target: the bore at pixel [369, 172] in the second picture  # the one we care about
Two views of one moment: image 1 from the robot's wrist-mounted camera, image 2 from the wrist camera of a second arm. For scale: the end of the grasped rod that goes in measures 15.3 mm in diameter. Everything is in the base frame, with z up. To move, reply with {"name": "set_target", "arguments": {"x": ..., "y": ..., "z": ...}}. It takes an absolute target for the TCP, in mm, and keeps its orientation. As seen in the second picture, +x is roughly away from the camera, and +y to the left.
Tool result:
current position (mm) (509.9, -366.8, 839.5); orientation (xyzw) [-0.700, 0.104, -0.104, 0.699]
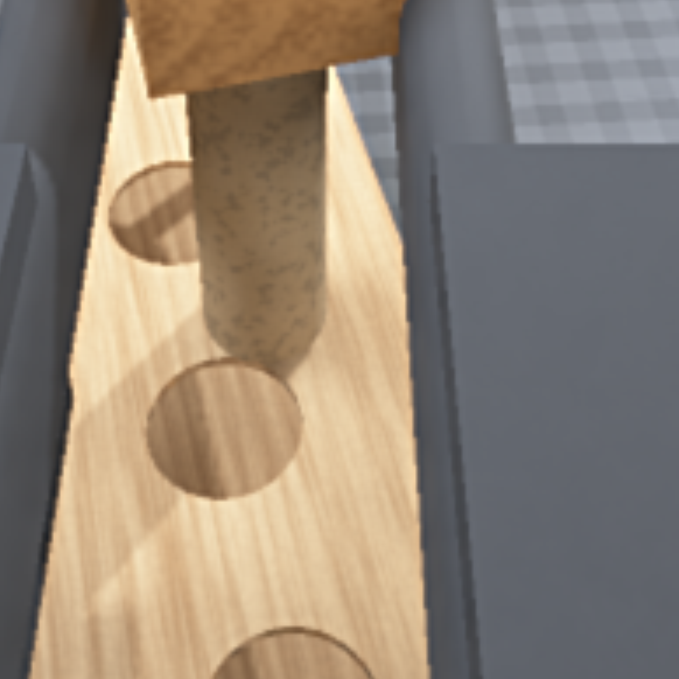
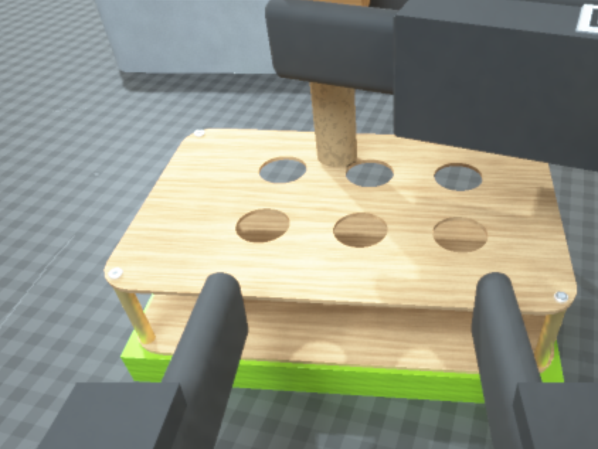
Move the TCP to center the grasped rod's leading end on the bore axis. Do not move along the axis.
{"name": "set_target", "arguments": {"x": 501.5, "y": -379.6, "z": 839.5}}
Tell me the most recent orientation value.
[-0.700, 0.104, -0.104, 0.699]
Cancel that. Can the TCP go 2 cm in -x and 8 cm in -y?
{"name": "set_target", "arguments": {"x": 489.9, "y": -446.8, "z": 839.5}}
